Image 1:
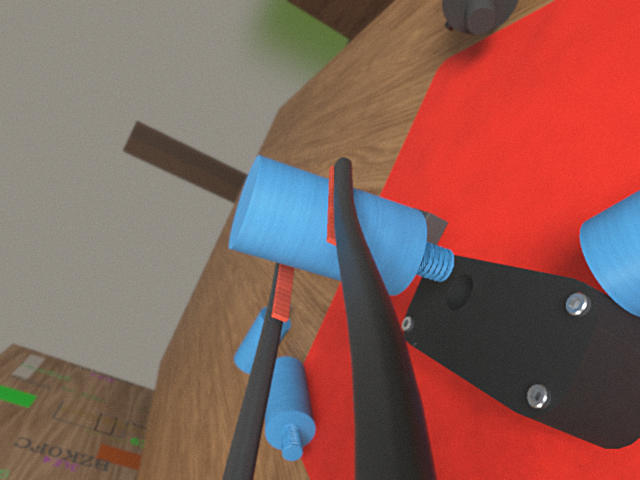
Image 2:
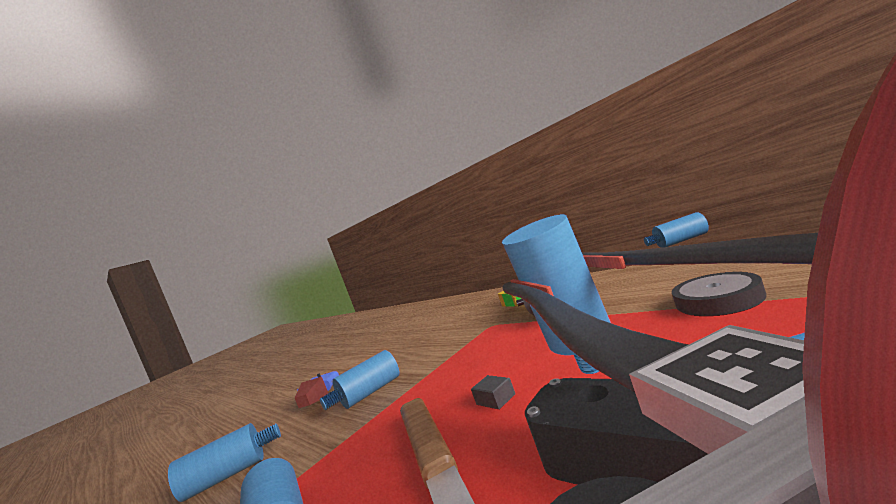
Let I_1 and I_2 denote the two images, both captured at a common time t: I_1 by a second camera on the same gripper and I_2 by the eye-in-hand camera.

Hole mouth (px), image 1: [459, 292]
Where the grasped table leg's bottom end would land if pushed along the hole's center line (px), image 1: [467, 277]
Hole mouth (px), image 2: [592, 393]
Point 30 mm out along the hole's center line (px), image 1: [372, 250]

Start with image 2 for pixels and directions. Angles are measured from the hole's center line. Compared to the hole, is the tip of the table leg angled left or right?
Right.
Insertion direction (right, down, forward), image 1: [0.87, 0.41, 0.28]
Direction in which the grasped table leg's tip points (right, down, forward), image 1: [0.92, 0.28, 0.28]

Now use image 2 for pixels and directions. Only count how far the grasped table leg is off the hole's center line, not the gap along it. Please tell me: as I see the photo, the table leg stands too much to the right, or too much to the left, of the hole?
Too much to the right

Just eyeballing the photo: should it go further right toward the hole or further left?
It should go further left.

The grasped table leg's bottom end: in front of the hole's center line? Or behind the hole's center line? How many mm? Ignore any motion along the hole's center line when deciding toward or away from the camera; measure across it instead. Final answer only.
4 mm behind
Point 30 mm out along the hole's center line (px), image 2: [567, 321]
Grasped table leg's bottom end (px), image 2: [592, 366]
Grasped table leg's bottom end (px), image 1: [444, 265]
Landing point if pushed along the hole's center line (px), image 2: [599, 386]

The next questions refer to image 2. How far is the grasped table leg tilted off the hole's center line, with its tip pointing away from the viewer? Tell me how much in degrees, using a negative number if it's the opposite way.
+7

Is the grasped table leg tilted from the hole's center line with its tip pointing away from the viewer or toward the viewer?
Away
